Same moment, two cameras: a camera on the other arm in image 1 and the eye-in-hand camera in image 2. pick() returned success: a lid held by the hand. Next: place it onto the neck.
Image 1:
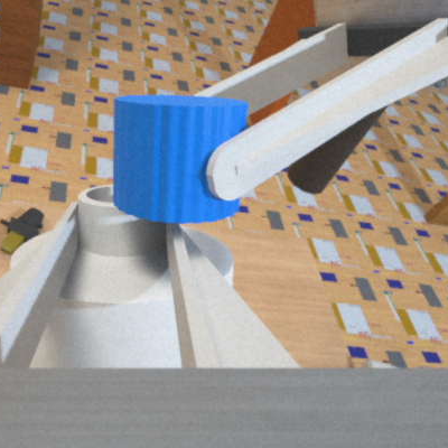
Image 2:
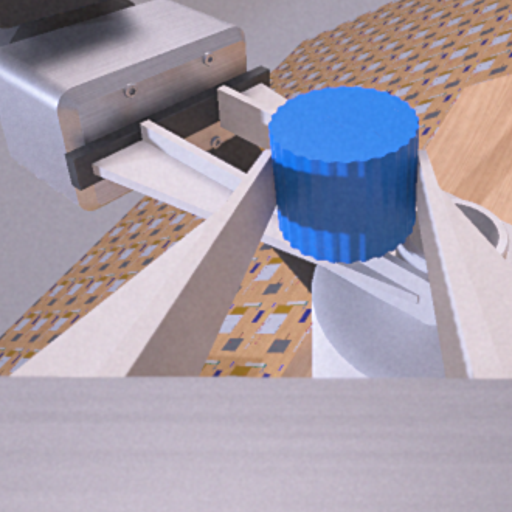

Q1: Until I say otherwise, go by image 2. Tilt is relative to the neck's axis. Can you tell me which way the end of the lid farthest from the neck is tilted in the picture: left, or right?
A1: Left

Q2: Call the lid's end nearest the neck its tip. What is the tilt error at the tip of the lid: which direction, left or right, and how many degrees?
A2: Right, 3°

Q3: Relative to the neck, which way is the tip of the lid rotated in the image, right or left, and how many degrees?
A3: Right, 3 degrees

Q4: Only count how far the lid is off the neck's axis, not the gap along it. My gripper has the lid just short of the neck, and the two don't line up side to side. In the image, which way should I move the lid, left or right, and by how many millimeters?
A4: Right, 29.1 mm
